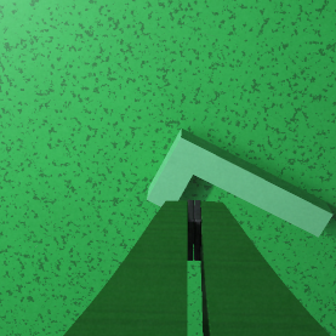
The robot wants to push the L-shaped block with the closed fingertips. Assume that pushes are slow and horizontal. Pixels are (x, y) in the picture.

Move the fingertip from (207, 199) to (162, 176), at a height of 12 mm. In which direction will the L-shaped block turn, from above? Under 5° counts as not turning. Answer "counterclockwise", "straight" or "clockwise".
clockwise

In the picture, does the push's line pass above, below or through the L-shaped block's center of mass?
Below it

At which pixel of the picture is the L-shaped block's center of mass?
(232, 181)
